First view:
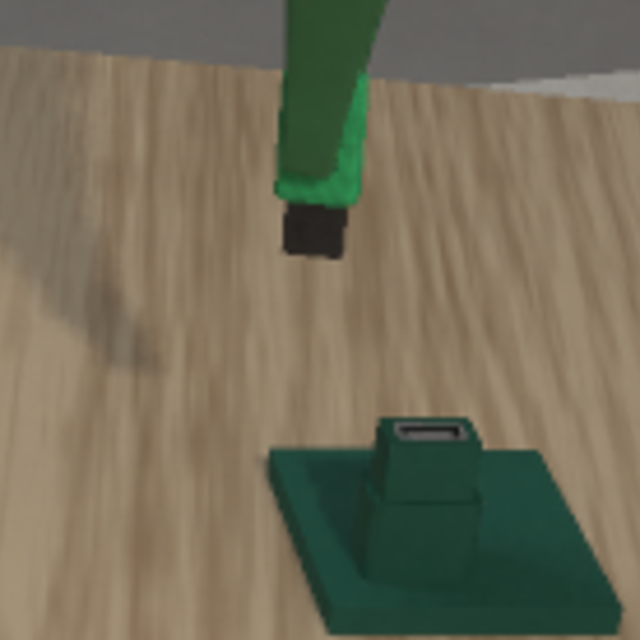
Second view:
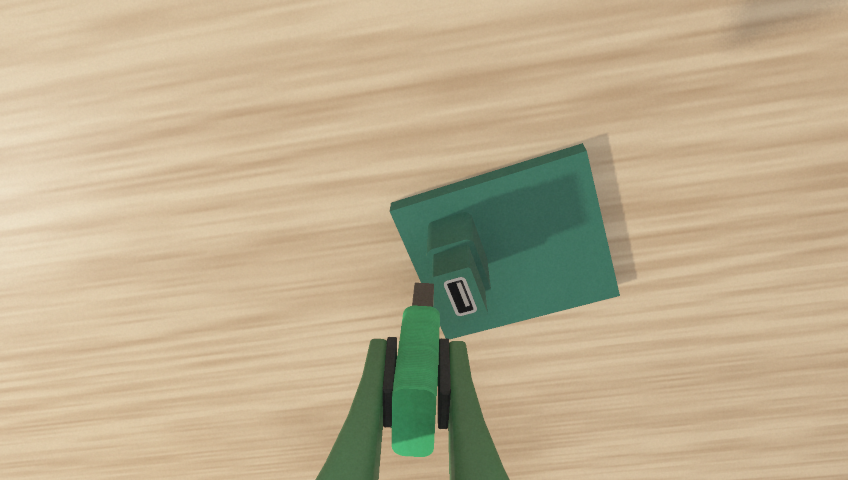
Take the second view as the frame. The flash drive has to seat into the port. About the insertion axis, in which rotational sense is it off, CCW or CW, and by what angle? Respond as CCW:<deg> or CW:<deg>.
CW:21

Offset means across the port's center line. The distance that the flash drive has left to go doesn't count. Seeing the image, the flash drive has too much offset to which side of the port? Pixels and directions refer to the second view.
The left

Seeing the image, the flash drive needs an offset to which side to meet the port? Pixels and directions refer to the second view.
The right

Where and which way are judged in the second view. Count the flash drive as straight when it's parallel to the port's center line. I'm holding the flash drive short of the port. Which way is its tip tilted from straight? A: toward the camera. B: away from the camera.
B

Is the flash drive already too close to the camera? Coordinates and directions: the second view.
Yes

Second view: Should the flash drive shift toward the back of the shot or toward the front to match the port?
Toward the back

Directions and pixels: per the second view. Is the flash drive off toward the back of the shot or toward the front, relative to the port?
Toward the front
